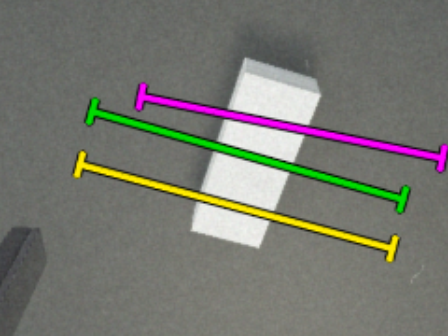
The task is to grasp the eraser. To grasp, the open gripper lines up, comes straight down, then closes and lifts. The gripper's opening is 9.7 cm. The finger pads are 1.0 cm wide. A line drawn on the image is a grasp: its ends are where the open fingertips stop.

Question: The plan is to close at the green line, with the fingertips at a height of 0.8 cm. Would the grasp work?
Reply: Yes.
